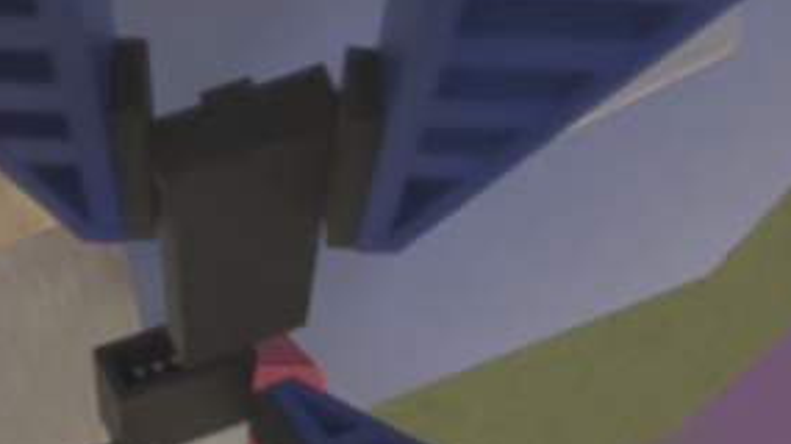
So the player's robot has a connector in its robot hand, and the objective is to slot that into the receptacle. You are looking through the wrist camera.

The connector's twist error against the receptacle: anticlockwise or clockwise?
The twist error is clockwise.
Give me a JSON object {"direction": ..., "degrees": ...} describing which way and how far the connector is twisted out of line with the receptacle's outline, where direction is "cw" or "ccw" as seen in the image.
{"direction": "cw", "degrees": 3}
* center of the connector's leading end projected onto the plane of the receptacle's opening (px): x=234, y=358
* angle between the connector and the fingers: 0 deg
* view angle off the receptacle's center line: 37 deg
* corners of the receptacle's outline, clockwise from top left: x=107, y=353, x=223, y=314, x=242, y=348, x=125, y=389
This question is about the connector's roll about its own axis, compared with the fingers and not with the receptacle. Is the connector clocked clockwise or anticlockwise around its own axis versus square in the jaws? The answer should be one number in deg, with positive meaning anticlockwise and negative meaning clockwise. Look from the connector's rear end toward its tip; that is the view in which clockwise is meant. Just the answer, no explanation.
+24
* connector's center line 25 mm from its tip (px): x=243, y=158
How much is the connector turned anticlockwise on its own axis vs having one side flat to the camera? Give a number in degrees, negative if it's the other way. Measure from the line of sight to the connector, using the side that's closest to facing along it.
+24
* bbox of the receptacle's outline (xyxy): [107, 314, 242, 389]
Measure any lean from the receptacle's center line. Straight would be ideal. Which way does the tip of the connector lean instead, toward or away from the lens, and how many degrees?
Away from the lens, 9°
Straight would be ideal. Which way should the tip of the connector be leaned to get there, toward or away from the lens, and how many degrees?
Toward the lens, 9°
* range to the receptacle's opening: 10.8 cm
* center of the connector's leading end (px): x=237, y=330
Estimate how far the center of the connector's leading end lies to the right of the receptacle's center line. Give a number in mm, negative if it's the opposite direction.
+6.2
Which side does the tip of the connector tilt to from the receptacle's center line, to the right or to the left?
right
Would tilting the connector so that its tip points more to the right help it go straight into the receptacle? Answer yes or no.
no
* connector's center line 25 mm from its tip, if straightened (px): x=258, y=118
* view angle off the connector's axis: 30 deg
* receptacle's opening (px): x=175, y=350
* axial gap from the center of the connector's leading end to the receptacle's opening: 4.6 mm
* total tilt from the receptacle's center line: 9 deg
